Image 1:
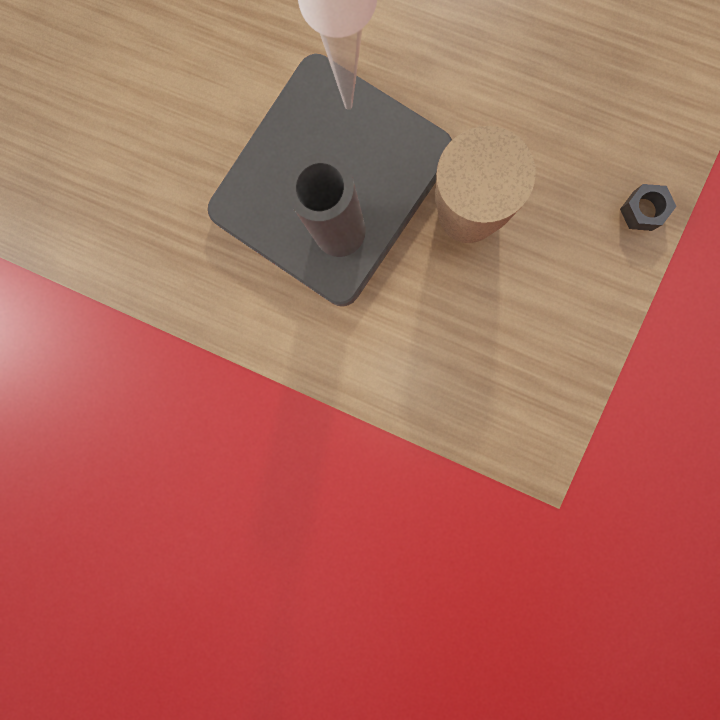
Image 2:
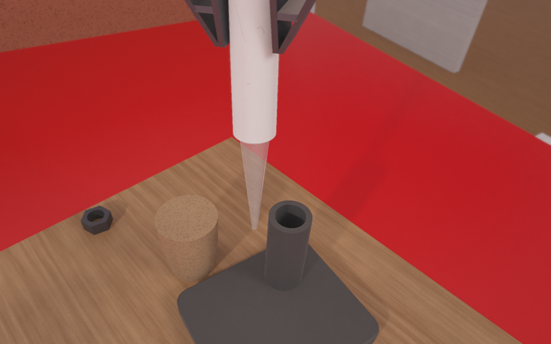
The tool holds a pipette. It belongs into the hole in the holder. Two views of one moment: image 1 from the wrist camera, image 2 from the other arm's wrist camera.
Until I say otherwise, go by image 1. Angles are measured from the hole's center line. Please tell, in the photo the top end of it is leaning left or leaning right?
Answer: right
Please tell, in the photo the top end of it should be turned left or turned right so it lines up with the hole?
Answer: left
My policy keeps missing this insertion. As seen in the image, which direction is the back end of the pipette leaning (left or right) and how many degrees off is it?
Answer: Right, 2 degrees
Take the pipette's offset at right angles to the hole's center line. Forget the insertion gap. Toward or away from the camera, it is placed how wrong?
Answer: Too far away from the camera
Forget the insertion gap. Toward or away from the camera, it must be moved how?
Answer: Toward the camera
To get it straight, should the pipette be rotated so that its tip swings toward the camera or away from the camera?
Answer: Toward the camera
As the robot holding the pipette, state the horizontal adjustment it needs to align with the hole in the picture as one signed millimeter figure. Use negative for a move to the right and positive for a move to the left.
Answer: +16.0 mm
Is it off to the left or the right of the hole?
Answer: right
